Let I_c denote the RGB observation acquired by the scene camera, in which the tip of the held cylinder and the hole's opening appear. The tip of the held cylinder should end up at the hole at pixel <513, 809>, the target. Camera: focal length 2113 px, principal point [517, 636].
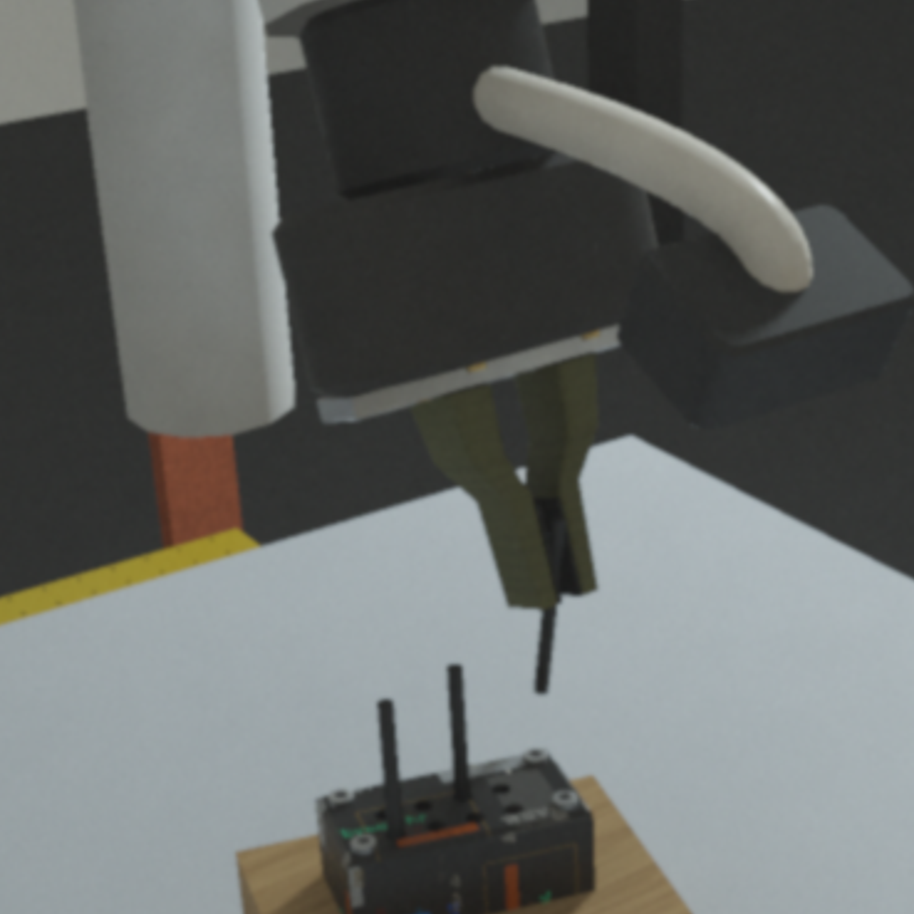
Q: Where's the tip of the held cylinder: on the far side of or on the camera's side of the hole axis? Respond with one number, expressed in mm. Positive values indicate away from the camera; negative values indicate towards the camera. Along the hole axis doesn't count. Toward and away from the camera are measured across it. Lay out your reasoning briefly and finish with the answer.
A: Tip at [540, 691], hole at [513, 809]
Gap along the axis ≈ 9.0 mm
Pushed straight in, it lands at [542, 720]
Its miss has a component of 87.6 px away from the camera
Scale that way ≈ 2.04 px/mm
Offset = 87.6 / 2.04 = 42.9 mm
Answer: 42.9

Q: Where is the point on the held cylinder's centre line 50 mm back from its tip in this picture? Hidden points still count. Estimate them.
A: [558, 521]

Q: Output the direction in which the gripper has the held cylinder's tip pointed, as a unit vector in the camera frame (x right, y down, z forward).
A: [-0.08, 0.87, 0.49]
